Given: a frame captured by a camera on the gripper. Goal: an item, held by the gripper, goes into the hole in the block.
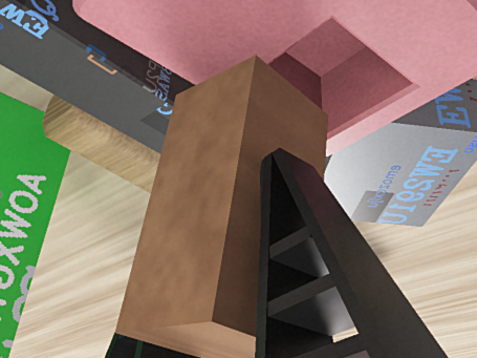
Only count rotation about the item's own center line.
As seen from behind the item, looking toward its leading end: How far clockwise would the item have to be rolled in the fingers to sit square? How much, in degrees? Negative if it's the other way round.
-6

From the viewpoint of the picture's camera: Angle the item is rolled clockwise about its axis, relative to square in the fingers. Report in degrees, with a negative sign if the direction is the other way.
6

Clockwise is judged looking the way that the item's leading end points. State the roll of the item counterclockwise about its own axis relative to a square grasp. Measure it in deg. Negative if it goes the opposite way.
-6
